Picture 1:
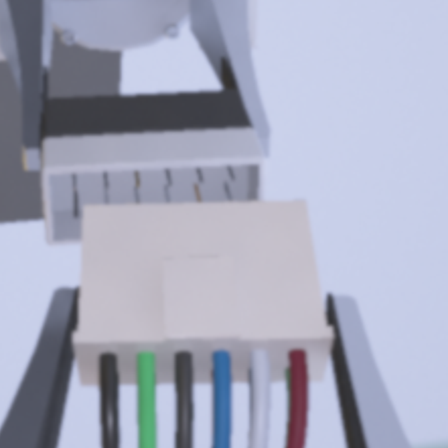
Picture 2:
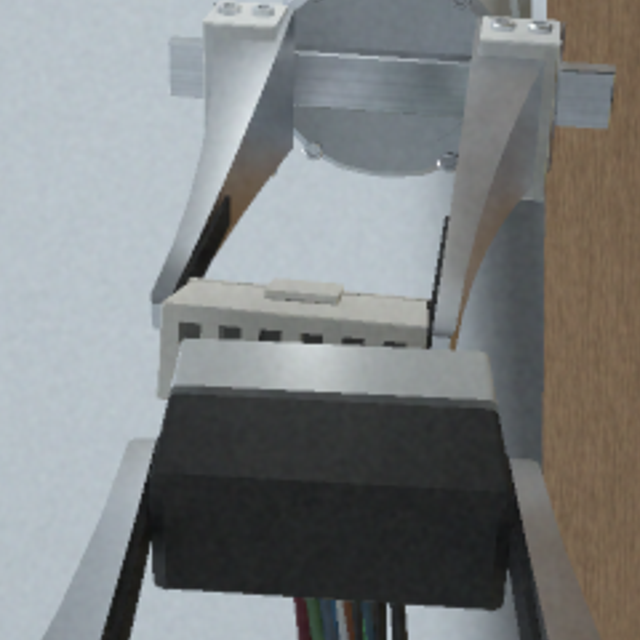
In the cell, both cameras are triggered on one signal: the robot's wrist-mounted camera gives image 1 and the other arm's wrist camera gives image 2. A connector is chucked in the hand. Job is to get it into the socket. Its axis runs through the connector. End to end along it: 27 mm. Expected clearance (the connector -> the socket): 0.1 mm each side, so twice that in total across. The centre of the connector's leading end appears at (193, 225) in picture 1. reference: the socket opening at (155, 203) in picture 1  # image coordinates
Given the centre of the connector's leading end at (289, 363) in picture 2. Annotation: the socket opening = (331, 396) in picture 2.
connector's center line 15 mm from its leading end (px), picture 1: (198, 298)
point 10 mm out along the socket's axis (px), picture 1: (159, 233)
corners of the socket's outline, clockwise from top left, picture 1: (48, 174), (259, 163), (257, 230), (53, 241)
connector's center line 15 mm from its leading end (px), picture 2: (299, 345)
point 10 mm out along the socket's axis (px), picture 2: (332, 357)
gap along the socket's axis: 7.9 mm
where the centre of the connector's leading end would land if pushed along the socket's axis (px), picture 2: (286, 395)
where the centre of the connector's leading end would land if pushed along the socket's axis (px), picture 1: (188, 201)
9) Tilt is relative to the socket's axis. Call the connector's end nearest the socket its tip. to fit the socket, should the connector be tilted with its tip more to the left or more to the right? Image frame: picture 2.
right
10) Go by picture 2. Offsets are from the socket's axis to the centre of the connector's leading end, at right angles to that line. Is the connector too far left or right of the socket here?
left
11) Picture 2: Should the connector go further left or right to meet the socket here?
right
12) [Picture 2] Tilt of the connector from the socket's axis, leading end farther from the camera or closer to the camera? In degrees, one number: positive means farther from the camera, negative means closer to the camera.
-22
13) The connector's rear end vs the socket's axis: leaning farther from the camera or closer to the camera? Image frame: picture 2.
farther
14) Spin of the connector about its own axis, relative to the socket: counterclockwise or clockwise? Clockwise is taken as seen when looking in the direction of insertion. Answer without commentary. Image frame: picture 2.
counterclockwise
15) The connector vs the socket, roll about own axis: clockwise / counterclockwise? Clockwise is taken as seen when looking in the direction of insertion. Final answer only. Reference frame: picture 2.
counterclockwise
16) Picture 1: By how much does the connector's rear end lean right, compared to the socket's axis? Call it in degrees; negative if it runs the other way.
-7
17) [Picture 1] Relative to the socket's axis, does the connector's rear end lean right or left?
left
